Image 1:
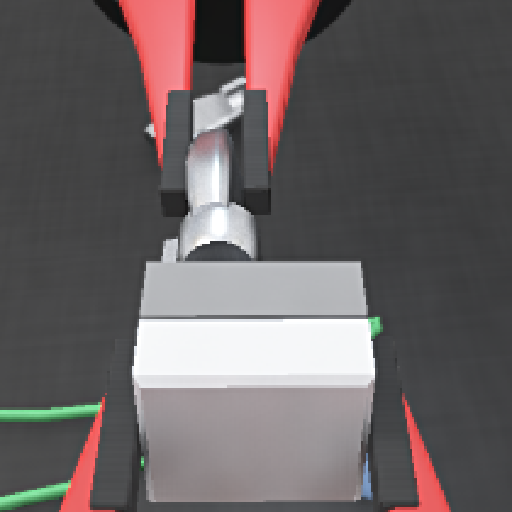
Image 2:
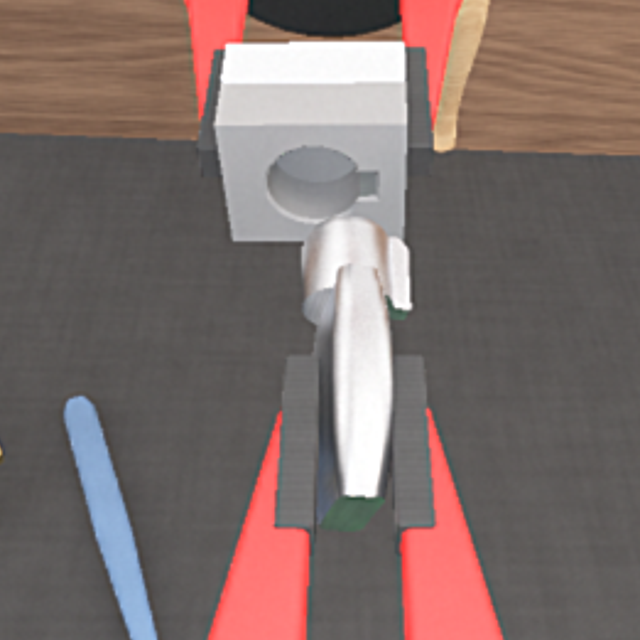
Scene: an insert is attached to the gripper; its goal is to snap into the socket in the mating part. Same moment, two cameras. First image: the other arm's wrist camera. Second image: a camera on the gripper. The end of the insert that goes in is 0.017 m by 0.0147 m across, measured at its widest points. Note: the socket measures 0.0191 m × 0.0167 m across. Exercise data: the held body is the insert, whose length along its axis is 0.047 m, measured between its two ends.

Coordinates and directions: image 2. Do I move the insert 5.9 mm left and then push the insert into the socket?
No. Tilt the insert's tail end 11.2 degrees closer to the camera, pivoting on its tip. Turn it 13.9 degrees counterclockwise, as seen from its tail end. Then make that move, and push it straight in.
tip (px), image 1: (218, 274)
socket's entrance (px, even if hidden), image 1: (254, 327)
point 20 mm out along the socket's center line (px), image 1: (253, 248)
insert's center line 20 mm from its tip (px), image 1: (220, 222)
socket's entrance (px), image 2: (314, 186)
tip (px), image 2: (347, 237)
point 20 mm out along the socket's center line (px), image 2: (310, 270)
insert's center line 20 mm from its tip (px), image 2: (348, 345)
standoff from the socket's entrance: 12.8 mm
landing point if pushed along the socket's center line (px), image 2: (348, 185)
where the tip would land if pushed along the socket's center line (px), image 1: (216, 327)

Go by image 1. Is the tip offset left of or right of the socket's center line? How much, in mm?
5.9 mm left

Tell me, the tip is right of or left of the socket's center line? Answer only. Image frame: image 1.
left
